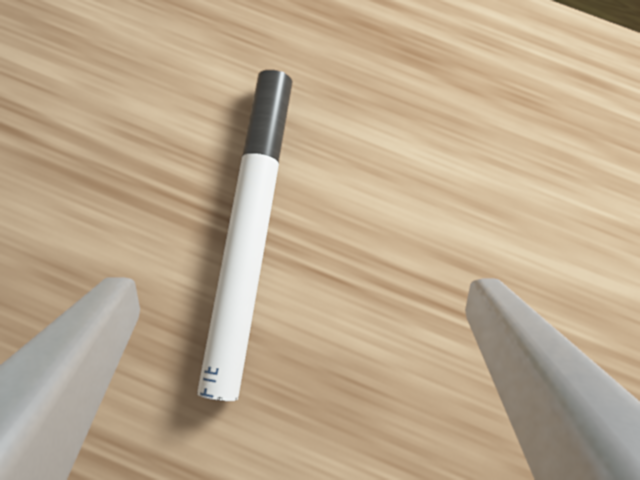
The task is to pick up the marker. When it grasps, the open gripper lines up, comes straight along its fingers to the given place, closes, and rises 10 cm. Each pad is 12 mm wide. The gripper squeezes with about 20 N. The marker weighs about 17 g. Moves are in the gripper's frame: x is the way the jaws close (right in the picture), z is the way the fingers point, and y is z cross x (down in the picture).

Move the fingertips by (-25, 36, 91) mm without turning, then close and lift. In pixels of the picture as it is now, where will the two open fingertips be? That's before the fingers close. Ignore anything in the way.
(156, 242) and (331, 243)

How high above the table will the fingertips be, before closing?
10 mm

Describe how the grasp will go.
It's held firmly, and lifts cleanly.

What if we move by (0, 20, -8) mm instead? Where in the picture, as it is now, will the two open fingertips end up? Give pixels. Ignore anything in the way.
(140, 389) and (463, 388)

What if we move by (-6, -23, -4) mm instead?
(76, 208) and (460, 211)

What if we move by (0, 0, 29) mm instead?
(169, 235) and (437, 237)

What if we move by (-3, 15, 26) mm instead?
(164, 286) and (422, 286)

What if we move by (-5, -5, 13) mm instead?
(129, 247) and (435, 248)

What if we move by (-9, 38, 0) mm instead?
(125, 420) and (409, 419)
